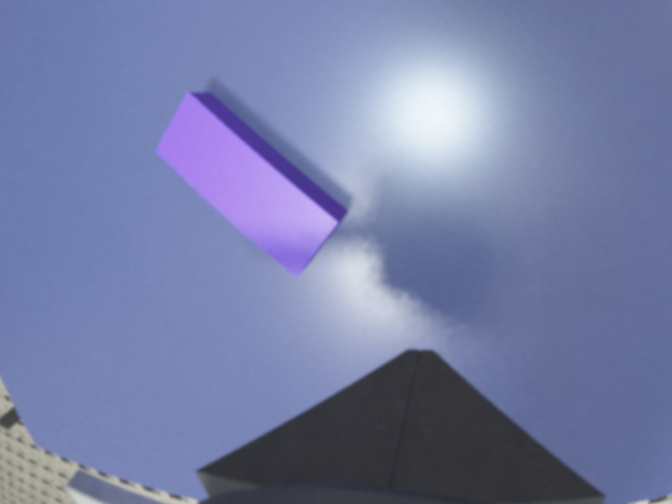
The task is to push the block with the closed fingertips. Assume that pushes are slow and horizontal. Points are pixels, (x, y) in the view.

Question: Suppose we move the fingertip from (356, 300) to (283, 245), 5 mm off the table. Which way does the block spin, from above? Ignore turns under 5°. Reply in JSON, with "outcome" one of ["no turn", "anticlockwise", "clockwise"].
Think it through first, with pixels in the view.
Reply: In the view, it goes mostly left.
The center of mass is at (247, 180).
The push's line passes below the center of mass.
Pushing left, below the center of mass, turns it clockwise.
Answer: {"outcome": "clockwise"}
